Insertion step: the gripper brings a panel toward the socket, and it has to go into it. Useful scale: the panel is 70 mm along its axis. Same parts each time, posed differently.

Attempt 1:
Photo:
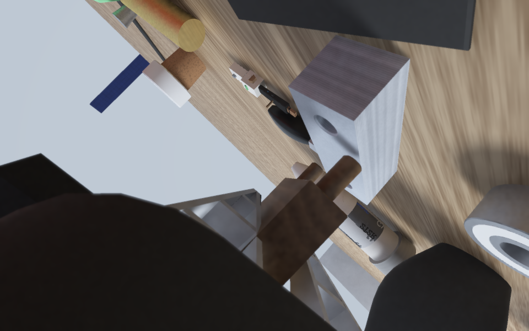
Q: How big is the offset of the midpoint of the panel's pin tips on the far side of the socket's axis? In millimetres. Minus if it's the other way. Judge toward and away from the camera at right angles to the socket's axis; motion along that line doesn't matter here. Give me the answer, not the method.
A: 4.6
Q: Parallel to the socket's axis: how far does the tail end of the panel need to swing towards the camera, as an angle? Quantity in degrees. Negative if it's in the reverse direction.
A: 1.2
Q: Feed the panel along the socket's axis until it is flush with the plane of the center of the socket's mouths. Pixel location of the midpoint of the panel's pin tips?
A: x=334, y=161
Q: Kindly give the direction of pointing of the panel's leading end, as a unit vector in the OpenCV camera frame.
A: [0.70, -0.71, 0.05]

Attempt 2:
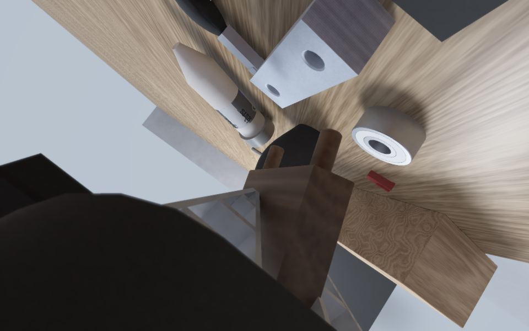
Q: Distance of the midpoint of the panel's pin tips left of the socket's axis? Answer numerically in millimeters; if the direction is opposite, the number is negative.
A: -18.6
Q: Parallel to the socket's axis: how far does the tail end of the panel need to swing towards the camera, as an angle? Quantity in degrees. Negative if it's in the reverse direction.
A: -3.9
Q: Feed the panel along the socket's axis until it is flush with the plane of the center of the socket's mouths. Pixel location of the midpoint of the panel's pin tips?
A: x=325, y=104
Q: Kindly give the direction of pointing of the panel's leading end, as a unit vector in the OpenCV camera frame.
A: [0.33, -0.93, 0.16]

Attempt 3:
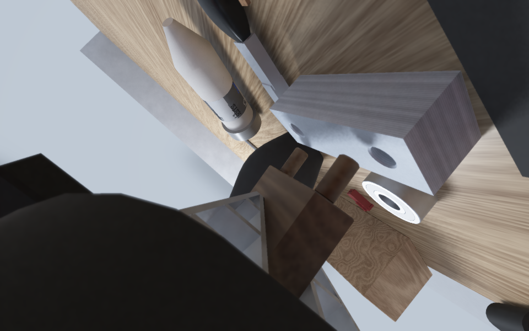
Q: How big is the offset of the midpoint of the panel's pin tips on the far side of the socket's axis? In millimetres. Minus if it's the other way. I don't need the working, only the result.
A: 7.6
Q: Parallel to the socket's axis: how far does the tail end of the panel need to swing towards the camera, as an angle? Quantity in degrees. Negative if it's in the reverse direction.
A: 4.8
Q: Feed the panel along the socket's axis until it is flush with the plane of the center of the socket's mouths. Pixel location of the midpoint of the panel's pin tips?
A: x=327, y=147
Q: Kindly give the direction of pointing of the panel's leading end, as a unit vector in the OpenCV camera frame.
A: [0.59, -0.81, 0.01]
